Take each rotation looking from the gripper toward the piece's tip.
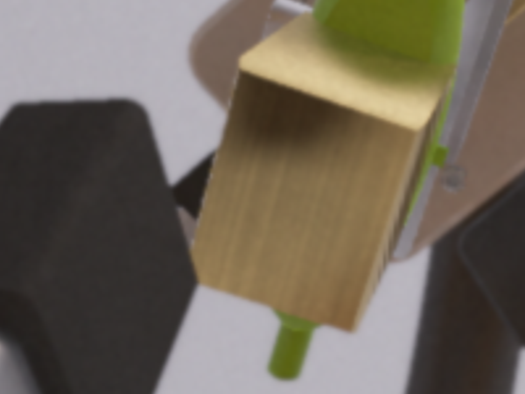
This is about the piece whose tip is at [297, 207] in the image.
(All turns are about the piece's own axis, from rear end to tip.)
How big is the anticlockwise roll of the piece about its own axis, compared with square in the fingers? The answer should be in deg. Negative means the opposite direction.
-30

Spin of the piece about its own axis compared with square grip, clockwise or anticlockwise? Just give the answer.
clockwise
